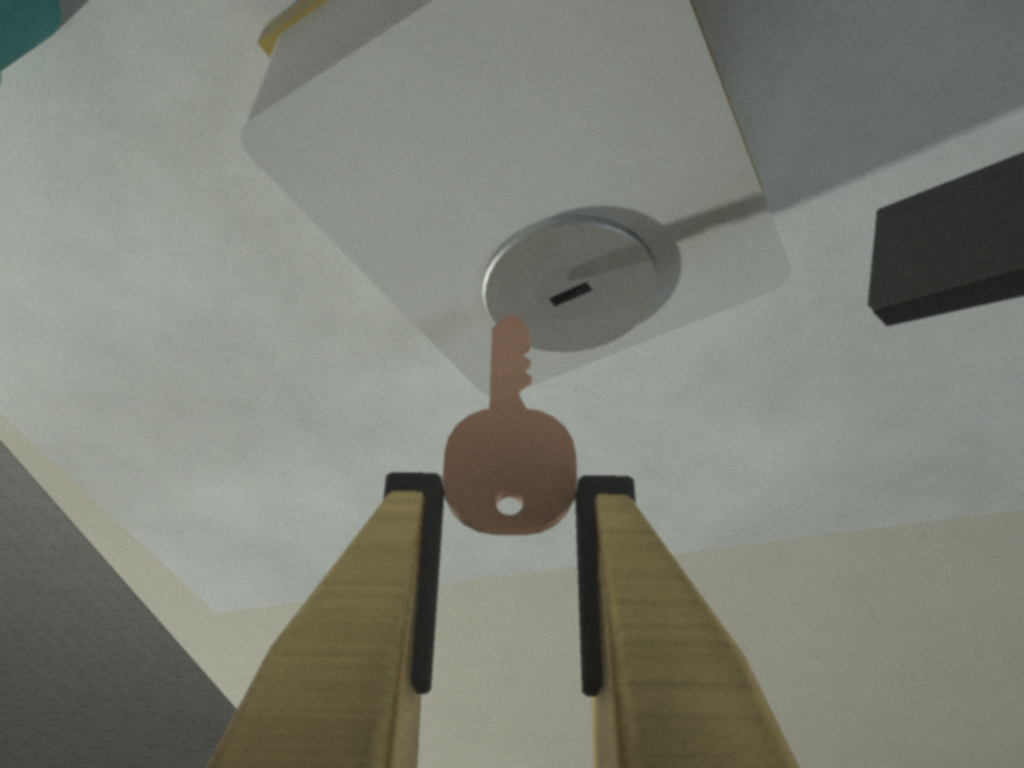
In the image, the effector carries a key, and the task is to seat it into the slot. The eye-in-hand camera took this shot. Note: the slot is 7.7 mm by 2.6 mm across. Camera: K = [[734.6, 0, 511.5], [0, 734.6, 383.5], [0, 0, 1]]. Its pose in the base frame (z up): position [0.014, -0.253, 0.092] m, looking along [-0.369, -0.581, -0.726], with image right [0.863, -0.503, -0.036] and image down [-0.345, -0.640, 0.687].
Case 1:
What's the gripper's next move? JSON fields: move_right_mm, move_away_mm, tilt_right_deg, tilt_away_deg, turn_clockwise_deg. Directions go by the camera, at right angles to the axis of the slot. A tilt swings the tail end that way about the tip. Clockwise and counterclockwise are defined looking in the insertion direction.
{"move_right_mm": 10.6, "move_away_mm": 0.4, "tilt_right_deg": 3, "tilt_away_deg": -7, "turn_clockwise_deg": -31}

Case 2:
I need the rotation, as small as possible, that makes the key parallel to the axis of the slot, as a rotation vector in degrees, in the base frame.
[-5, 6, 1]

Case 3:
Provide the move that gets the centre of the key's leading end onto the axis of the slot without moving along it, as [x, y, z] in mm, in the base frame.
[9.4, -4.8, -0.6]

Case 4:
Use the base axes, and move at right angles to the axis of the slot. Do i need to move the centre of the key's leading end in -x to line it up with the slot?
No

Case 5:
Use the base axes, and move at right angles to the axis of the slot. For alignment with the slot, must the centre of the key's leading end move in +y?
No

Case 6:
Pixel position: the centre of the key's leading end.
[512, 318]

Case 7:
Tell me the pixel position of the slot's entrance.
[570, 294]

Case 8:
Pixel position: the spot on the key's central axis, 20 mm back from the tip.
[510, 416]

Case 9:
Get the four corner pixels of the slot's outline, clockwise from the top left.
[548, 298], [586, 281], [592, 290], [554, 306]

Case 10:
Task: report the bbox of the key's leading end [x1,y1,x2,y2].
[506, 314, 518, 321]

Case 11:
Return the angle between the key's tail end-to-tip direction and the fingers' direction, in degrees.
0

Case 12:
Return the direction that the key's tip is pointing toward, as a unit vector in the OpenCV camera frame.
[0.01, -0.84, 0.54]

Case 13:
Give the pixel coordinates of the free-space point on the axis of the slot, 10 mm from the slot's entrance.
[575, 334]

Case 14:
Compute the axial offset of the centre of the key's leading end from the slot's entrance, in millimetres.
5

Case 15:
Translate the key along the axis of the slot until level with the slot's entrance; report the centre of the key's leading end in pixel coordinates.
[511, 297]

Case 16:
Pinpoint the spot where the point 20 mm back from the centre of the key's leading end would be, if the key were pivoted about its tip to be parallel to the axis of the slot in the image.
[516, 407]
